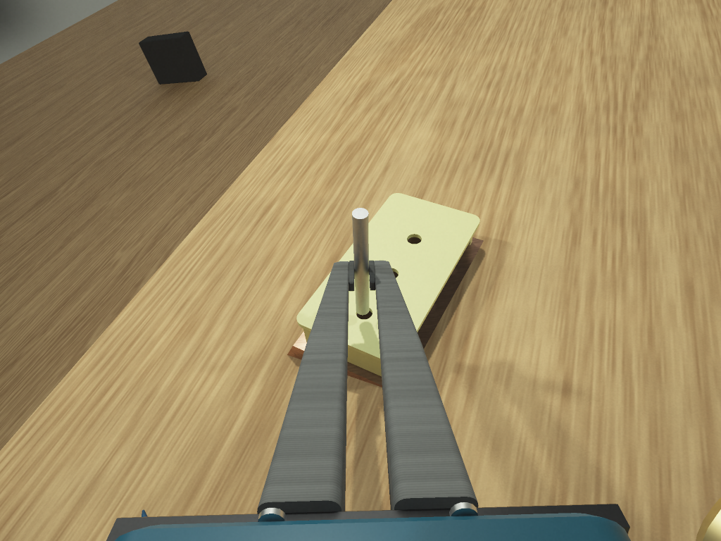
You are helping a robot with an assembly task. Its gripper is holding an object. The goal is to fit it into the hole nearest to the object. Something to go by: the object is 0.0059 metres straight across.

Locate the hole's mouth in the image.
(364, 312)
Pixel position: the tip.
(362, 309)
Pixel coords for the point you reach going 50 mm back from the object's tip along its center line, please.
(360, 226)
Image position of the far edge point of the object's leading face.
(362, 304)
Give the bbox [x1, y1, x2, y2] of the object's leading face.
[356, 304, 369, 315]
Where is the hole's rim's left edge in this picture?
(356, 313)
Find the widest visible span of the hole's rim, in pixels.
17 px
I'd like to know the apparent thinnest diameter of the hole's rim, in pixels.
13 px
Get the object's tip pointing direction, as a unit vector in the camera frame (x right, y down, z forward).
[0.01, 0.66, 0.75]
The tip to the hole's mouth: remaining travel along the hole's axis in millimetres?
7.4 mm
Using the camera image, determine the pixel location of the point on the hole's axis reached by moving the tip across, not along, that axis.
(363, 302)
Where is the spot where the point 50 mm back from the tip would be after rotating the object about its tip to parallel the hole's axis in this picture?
(354, 224)
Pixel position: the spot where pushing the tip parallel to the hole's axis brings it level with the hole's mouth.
(363, 319)
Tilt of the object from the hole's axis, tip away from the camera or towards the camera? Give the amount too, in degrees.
Away, 2 deg
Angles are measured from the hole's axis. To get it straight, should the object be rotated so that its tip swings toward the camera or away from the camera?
Toward the camera
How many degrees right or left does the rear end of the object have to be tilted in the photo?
3° left.
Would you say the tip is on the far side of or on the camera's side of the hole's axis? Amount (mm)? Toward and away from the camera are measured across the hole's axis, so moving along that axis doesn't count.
Camera's side, 3.9 mm
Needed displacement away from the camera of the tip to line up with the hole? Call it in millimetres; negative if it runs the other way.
3.9
